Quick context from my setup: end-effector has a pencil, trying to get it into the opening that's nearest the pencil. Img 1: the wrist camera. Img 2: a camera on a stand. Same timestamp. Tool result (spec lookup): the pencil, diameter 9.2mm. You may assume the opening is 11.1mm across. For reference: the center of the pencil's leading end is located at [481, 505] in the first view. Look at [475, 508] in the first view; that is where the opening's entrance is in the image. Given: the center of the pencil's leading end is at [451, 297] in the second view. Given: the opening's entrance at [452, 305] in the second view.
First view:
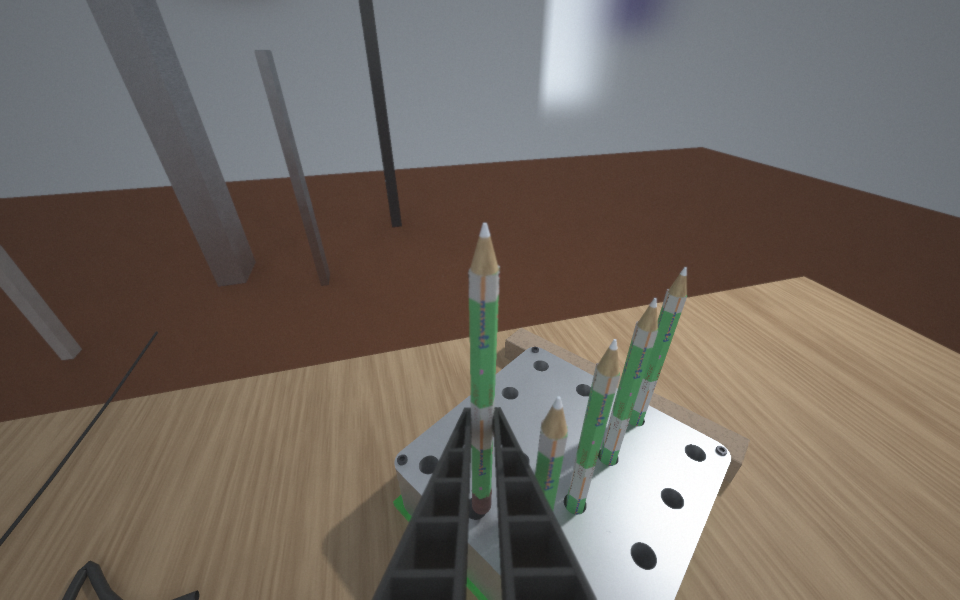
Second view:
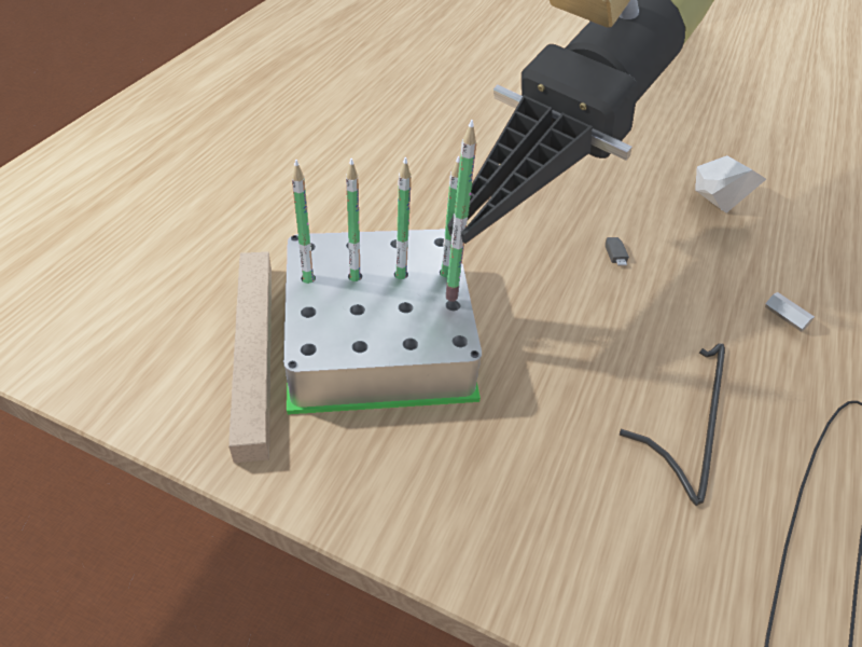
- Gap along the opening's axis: 4.8 mm
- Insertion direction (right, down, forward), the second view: [-0.06, 0.67, 0.74]
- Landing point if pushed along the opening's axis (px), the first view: [481, 510]
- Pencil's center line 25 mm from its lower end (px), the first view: [481, 476]
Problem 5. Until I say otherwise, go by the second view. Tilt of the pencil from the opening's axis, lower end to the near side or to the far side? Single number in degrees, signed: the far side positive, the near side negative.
-1
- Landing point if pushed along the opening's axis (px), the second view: [451, 302]
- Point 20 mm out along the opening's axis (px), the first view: [475, 485]
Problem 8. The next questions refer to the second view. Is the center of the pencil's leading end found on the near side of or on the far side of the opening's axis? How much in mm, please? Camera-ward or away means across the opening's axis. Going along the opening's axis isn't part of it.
2.7 mm to the far side
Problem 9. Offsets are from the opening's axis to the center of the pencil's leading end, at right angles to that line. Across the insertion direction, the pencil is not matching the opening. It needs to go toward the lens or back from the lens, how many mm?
Toward the lens, 2.7 mm.
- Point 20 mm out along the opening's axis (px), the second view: [455, 285]
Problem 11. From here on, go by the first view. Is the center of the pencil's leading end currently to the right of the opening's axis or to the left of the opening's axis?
Right
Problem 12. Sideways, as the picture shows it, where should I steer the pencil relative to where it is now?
Further left
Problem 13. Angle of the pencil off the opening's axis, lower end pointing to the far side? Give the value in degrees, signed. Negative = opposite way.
1
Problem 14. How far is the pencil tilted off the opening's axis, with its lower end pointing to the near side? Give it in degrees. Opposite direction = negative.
-1
